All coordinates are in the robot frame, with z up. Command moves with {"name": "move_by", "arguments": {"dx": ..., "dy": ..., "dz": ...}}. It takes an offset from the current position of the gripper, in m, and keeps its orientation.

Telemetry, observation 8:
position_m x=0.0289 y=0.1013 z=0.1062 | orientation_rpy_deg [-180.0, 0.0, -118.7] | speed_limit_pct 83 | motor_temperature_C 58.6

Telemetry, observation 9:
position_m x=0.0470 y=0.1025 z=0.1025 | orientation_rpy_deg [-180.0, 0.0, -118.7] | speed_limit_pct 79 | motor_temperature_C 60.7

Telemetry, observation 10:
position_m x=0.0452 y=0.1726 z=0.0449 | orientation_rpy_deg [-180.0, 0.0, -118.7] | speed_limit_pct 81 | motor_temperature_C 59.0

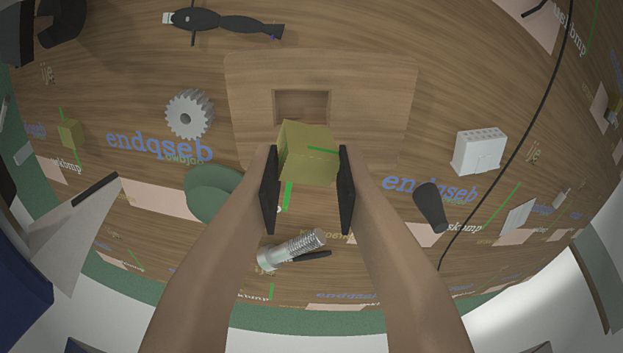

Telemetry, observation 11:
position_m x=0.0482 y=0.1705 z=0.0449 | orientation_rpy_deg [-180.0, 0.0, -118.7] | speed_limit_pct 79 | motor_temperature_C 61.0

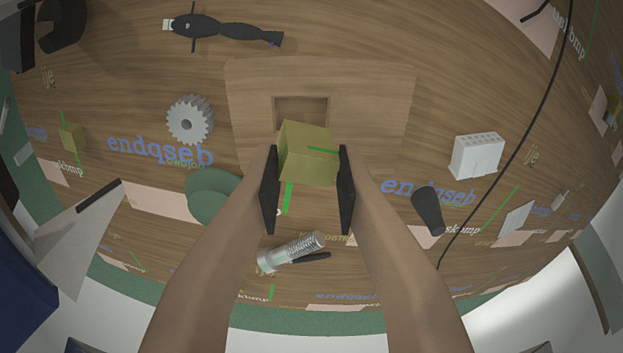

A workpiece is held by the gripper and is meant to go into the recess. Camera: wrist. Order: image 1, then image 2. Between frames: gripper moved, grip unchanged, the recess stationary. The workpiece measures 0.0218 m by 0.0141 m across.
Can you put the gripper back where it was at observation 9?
{"name": "move_by", "arguments": {"dx": -0.0012, "dy": -0.0680, "dz": 0.0576}}
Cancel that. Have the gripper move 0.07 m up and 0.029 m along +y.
{"name": "move_by", "arguments": {"dx": 0.0000, "dy": 0.0290, "dz": 0.0700}}
